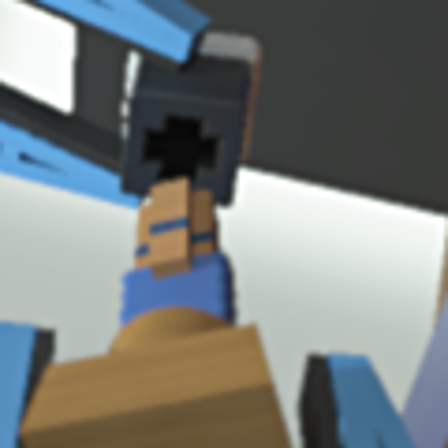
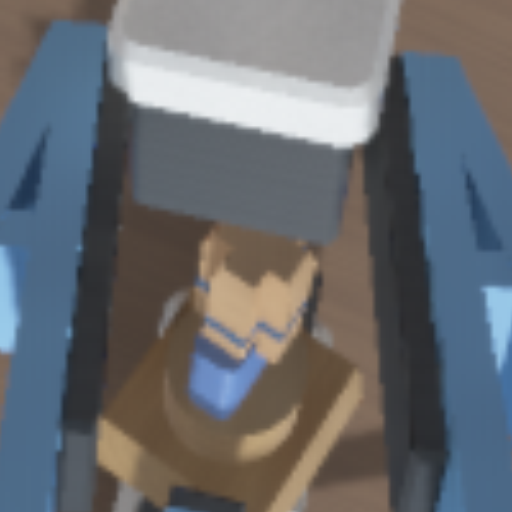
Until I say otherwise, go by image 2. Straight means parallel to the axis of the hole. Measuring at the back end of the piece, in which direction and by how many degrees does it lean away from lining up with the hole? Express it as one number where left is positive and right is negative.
+2°
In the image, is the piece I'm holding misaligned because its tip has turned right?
Yes
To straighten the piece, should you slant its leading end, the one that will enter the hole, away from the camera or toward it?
away
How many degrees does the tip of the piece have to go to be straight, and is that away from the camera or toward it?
5°, away from the camera
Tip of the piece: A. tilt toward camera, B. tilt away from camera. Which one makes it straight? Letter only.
B
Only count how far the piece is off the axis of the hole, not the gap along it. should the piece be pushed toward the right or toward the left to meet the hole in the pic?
toward the left
